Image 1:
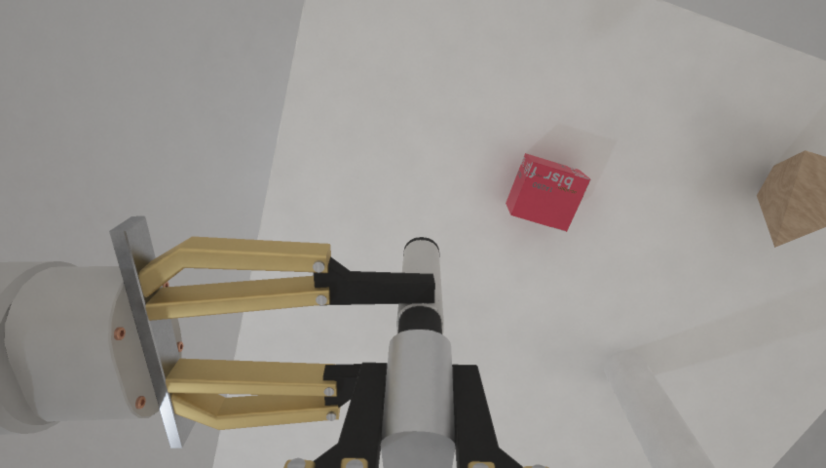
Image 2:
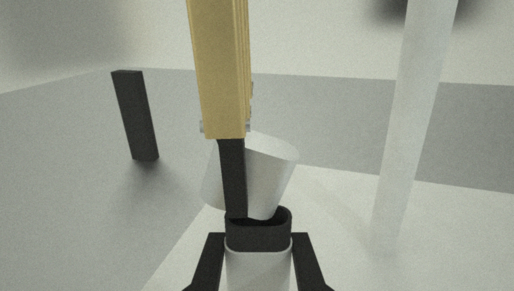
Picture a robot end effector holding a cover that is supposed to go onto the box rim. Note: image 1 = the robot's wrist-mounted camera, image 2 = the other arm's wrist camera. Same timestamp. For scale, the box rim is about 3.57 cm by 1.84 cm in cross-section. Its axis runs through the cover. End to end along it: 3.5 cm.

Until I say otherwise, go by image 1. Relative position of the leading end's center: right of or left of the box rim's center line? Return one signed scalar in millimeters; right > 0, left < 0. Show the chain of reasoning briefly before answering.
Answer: Leading end at (419, 360), box rim at (419, 365)
Gap along the axis ≈ 9.7 mm
Pushed straight on, it lands at (420, 344)
Its miss has a component of 0.4 px right
Scale that way ≈ 2.5 px/mm
Offset = 0.4 / 2.5 = 0.2 mm
=> 0.2
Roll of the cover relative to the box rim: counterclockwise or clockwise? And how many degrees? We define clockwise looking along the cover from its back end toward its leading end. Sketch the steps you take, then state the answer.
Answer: Across its leading end, its midline runs from (389, 359) to (449, 361)
Matched to the box rim, that would run from (389, 359) to (449, 361)
So it's rolled about 0°
=> 0°
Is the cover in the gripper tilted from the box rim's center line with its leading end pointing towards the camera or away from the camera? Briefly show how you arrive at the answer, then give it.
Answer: Leading end at (419, 360)
30 mm back along its center line: (418, 443)
If it were straight, that would be at (418, 424)
The difference has a component of 22.8 px away from the camera
At about 2.34 px/mm, that's 22.8 / 2.34 = 9.7 mm
Its back end leans asin(9.7 / 30) = 19° that way, so its leading end points towards the camera
=> towards
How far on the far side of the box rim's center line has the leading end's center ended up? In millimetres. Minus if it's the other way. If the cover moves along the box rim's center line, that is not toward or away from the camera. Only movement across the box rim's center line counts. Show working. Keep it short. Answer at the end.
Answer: Image 1: leading end at (419, 360), box rim at (419, 365)
Image 2: leading end at (237, 200), box rim at (258, 215)
Let g be the gap along the axis, d the offset away from image 1's camera, and s the offset to the right in image 1
s ≈ 0.1 mm
In image 1 it looks -1.9 mm out along the axis: 0.64 g + 0.77 d = -1.9
In image 2 it looks -10.5 mm across the axis (right is positive): 1.0 d = -10.5
Solving: g = 9.7 mm, d = -10.5 mm
=> -10.5
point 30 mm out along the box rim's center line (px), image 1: (418, 425)
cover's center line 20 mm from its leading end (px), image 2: (249, 168)
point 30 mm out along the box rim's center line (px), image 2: (258, 165)
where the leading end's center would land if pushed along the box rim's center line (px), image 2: (238, 215)
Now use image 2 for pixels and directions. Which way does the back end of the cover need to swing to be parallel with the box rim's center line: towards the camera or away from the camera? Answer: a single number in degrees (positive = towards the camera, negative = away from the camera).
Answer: -1
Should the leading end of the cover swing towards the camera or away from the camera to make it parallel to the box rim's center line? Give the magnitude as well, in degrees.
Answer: 1° towards
